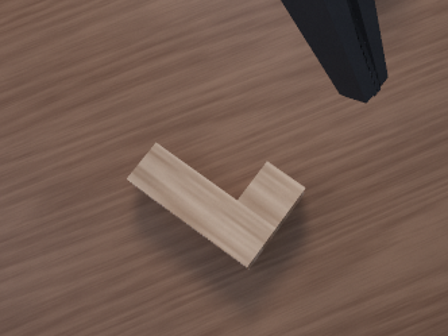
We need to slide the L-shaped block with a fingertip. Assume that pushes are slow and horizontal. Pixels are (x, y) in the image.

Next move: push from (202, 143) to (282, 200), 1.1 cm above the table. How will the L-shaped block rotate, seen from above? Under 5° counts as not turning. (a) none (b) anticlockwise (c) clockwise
c
